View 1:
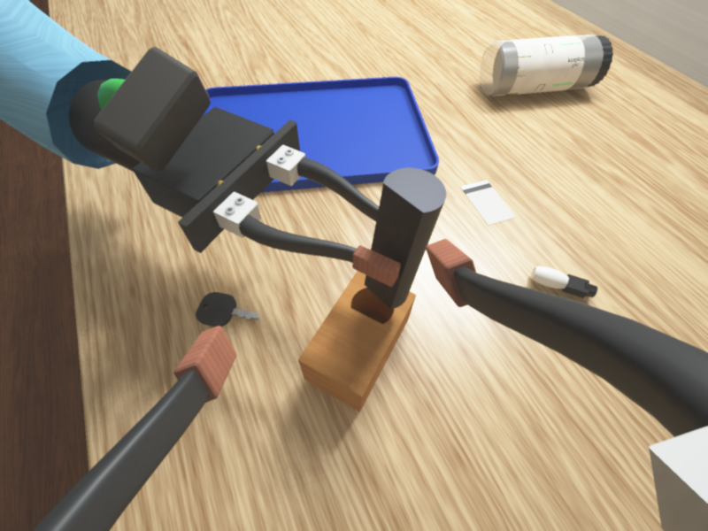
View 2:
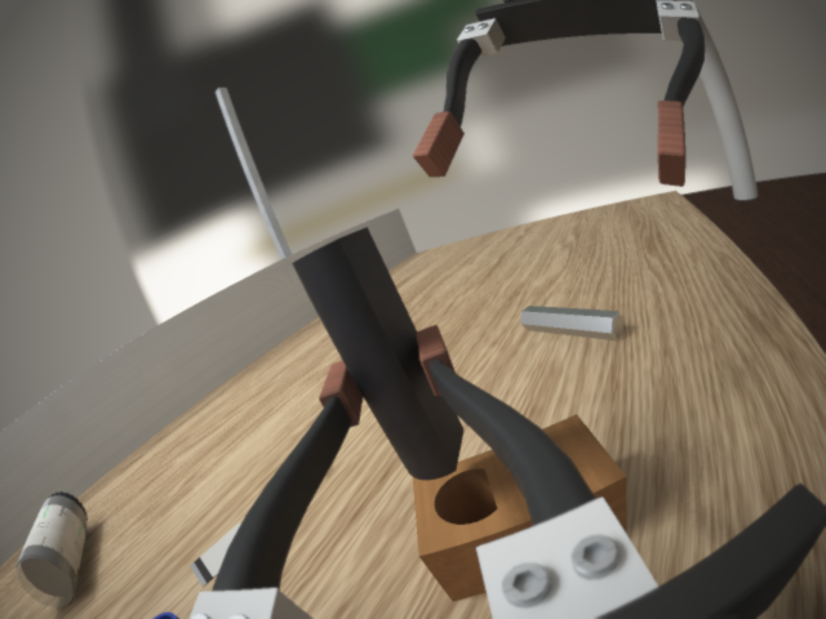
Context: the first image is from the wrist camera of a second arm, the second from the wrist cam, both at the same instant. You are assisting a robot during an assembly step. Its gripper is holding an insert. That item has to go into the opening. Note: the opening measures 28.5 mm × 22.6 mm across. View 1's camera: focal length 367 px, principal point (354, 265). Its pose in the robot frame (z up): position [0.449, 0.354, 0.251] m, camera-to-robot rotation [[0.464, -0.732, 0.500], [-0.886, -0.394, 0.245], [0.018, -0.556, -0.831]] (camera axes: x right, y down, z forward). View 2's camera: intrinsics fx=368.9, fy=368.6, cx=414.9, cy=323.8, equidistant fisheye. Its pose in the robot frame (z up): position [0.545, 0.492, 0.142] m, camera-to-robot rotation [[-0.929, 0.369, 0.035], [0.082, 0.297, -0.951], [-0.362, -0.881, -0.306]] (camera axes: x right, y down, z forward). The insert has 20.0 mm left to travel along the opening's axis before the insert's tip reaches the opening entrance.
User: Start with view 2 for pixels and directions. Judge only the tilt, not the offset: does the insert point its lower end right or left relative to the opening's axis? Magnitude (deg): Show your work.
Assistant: Lower end at (440, 453)
50 mm back along its center line: (377, 333)
If it were straight, that would be at (385, 332)
The difference has a component of 8.0 px left
At about 3.25 px/mm, that's 8.0 / 3.25 = 2.5 mm
Its rear end leans asin(2.5 / 50) = 3° that way, so its lower end points right
Answer: Right, 3 deg
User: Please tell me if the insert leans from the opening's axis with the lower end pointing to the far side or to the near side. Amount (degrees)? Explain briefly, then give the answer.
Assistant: If it were straight, the insert would be seen about 52° from end-on
It's seen about 55° from end-on
Its rear end leans 55 - 52 = 3° to the far side, so its lower end points to the near side
Answer: Near side, 3 deg
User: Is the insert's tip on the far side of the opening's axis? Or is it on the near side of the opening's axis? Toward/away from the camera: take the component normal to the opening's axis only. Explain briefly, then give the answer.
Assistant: View 2: lower end at (440, 453), opening at (469, 495)
View 1: lower end at (386, 289), opening at (372, 305)
Let g be the gap along the axis, d the offset away from view 2's camera, and s the offset to the right in view 2
s ≈ -3.3 mm
In view 2 it looks 18.3 mm out along the axis: 0.7 g + 0.71 d + 0.01 s = 18.3
In view 1 it looks 6.8 mm across the axis (right is positive): 0.97 d - 0.23 s = 6.8
Solving: g = 19.9 mm, d = 6.2 mm
Answer: Far side
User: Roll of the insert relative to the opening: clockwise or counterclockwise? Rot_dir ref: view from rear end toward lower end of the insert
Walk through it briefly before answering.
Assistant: Across its lower end, its midline runs from (414, 458) to (468, 447)
Matched to the opening, that would run from (413, 463) to (468, 442)
So it's rolled about 17° clockwise
Answer: Clockwise
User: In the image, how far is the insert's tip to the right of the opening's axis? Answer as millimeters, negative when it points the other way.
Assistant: -3.3
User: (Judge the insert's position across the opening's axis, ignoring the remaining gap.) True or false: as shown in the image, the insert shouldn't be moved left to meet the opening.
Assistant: True
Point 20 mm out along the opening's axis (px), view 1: (374, 290)
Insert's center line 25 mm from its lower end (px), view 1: (392, 265)
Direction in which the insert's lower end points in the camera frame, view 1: [-0.08, 0.58, 0.81]
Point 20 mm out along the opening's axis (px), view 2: (453, 459)
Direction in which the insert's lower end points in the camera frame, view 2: [0.41, 0.87, 0.26]
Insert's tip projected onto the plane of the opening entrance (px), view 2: (457, 488)
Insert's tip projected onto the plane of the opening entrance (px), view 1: (383, 304)
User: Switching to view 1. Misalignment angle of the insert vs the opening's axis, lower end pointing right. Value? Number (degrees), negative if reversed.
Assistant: -3
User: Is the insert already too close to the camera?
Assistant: No
